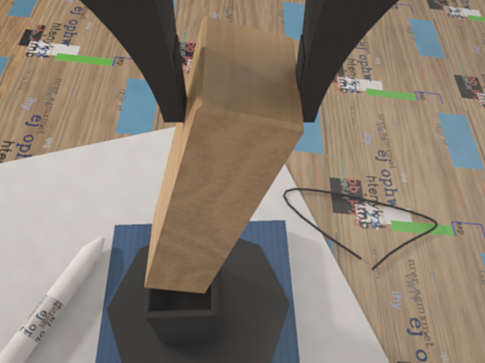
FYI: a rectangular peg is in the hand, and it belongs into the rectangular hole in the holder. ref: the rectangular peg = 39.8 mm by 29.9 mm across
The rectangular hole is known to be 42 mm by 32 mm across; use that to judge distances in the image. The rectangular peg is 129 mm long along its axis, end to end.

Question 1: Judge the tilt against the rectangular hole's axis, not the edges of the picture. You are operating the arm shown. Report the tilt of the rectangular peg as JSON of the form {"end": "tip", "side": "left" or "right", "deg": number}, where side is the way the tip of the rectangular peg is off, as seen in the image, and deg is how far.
{"end": "tip", "side": "left", "deg": 16}
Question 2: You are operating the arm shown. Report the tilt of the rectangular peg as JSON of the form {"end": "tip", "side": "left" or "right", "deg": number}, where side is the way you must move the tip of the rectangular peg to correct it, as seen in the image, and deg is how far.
{"end": "tip", "side": "right", "deg": 16}
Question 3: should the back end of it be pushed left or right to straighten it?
left
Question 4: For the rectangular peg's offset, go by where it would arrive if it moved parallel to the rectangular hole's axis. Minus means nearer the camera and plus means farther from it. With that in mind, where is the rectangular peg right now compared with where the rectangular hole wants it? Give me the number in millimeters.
+3.2 mm
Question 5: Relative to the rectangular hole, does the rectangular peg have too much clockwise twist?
Yes.
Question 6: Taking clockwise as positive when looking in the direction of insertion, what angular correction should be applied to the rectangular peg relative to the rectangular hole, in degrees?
-2°
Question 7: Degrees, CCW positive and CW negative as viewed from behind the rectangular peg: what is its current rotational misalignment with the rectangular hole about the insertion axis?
-2°
